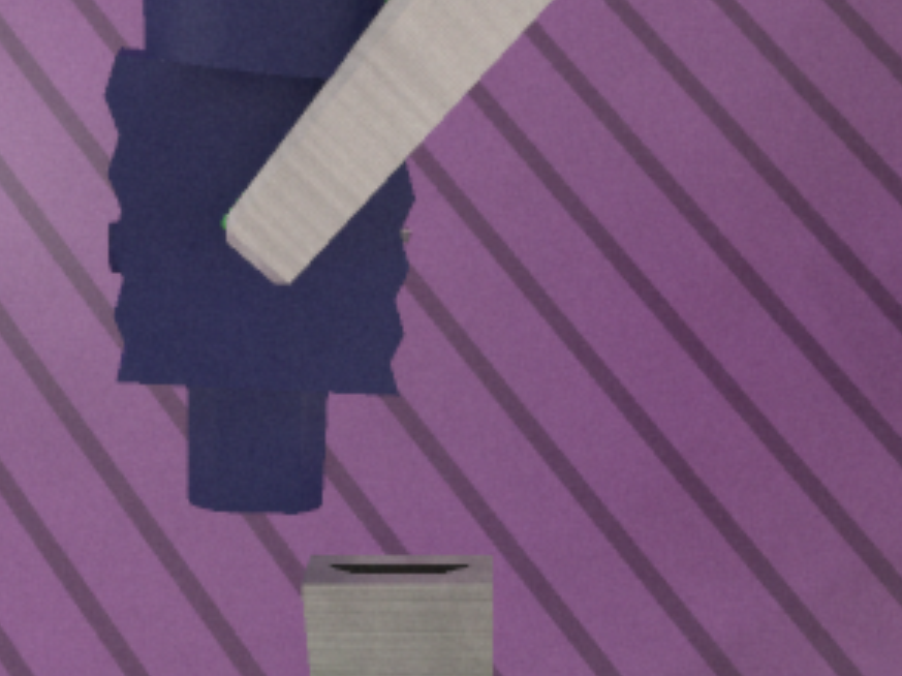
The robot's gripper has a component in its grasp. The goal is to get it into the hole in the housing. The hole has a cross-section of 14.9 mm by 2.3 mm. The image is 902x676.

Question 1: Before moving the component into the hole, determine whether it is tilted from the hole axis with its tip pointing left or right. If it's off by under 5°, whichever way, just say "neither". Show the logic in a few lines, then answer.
Tip at (256, 509)
30 mm back along its center line: (262, 216)
If it were straight, that would be at (222, 215)
The difference has a component of 39.3 px right
At about 10.56 px/mm, that's 39.3 / 10.56 = 3.7 mm
Its back end leans asin(3.7 / 30) = 7° that way, so its tip points left
Final answer: left
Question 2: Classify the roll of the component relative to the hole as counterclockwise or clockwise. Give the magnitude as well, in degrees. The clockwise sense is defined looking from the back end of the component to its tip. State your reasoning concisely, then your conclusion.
Across its tip, its midline runs from (194, 508) to (316, 511)
Matched to the hole, that would run from (195, 503) to (316, 516)
So it's rolled about 12° counterclockwise
Final answer: counterclockwise, 12°
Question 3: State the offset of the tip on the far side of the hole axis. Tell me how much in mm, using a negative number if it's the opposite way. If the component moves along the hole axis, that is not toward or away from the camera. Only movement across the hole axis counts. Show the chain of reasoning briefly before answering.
Tip at (256, 509), hole at (399, 569)
Gap along the axis ≈ 3.9 mm
Pushed straight in, it lands at (260, 543)
Its miss has a component of 35.9 px farther from the camera
Scale that way ≈ 3.93 px/mm
Offset = 35.9 / 3.93 = 9.1 mm
Final answer: +9.1
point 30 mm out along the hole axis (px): (384, 272)
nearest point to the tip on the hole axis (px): (397, 534)
